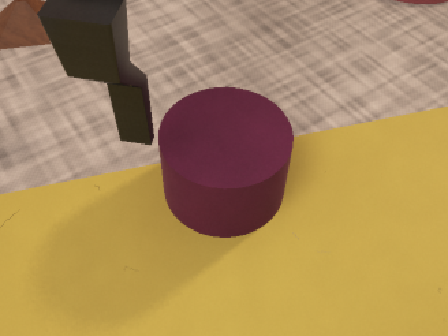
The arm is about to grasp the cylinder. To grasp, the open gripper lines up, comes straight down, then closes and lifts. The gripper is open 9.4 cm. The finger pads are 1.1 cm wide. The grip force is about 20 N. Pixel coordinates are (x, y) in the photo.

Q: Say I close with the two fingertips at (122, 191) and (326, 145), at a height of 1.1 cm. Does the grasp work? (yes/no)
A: yes
